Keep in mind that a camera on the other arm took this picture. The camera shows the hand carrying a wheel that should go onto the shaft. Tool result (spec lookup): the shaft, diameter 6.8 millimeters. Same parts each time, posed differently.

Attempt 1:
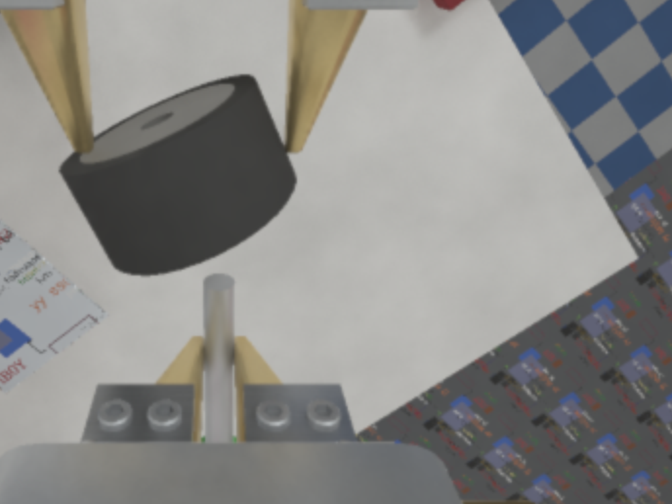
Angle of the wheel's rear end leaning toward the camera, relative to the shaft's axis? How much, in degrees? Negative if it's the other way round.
-2

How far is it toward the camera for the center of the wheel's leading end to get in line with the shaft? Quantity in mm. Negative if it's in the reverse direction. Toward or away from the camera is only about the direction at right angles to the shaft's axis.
1

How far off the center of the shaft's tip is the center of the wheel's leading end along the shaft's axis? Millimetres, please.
15 mm

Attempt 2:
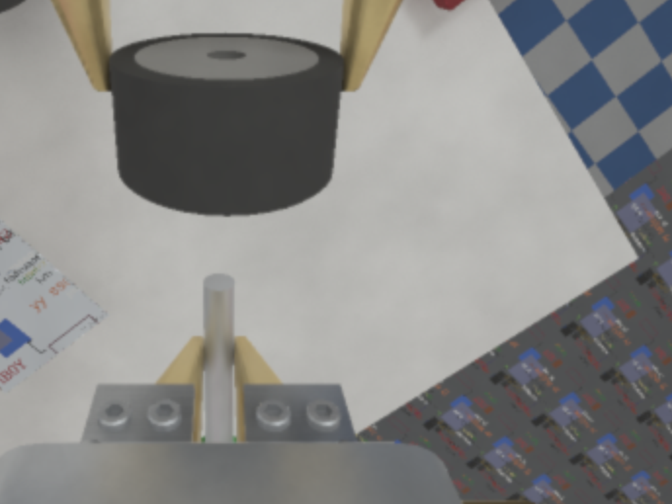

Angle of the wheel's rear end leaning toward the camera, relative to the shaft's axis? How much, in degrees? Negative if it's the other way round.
4

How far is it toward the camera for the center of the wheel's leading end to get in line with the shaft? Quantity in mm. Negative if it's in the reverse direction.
-1

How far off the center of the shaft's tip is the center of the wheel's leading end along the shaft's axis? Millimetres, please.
27 mm
